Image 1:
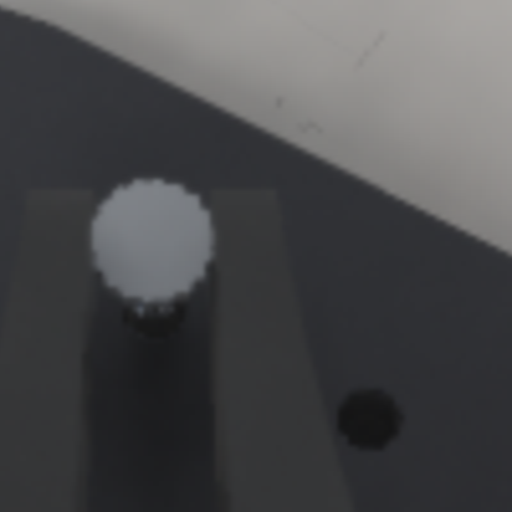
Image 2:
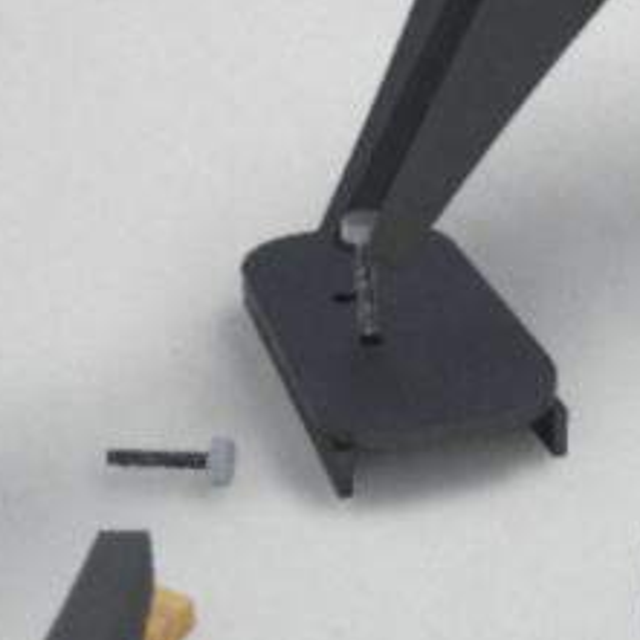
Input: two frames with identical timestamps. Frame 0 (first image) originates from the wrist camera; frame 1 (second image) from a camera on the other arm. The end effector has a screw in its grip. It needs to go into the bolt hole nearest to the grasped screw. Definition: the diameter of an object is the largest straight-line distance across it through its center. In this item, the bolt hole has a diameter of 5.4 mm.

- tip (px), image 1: [154, 296]
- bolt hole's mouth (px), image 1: [154, 307]
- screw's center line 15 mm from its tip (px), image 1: [153, 265]
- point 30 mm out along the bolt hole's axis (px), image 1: [149, 240]
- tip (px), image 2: [368, 329]
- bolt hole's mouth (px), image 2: [370, 339]
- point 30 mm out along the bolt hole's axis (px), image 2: [366, 211]
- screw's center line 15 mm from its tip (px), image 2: [366, 266]
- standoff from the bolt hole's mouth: 3 mm
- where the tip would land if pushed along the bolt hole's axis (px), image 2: [369, 340]
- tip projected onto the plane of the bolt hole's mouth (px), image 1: [154, 302]
